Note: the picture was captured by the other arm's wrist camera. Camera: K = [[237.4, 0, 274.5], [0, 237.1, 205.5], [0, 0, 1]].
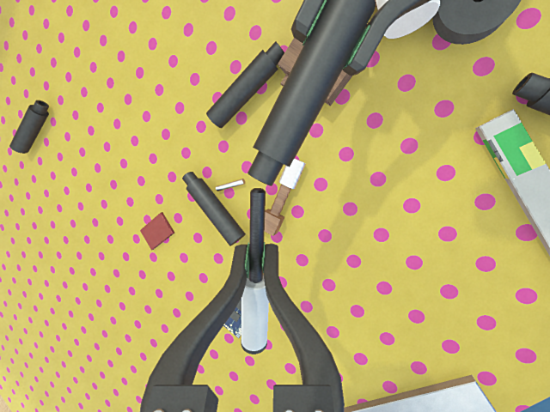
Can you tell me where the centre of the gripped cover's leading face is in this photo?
[259, 179]
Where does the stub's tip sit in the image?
[258, 189]
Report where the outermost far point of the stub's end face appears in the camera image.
[258, 187]
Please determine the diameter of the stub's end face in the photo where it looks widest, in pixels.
11 px
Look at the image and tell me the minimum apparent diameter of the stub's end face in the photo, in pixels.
2 px
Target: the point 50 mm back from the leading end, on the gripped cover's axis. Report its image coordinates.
[317, 69]
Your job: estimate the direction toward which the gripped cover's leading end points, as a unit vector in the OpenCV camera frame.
[-0.47, 0.87, 0.17]
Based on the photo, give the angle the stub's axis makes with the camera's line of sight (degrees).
77°
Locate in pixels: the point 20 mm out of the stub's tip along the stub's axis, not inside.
[259, 142]
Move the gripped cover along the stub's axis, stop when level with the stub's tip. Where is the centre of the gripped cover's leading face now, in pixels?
[259, 189]
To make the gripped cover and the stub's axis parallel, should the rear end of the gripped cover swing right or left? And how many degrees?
left, 26°
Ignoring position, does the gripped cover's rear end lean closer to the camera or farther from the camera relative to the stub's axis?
farther
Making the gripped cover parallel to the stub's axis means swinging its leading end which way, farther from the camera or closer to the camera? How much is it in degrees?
farther, 5°
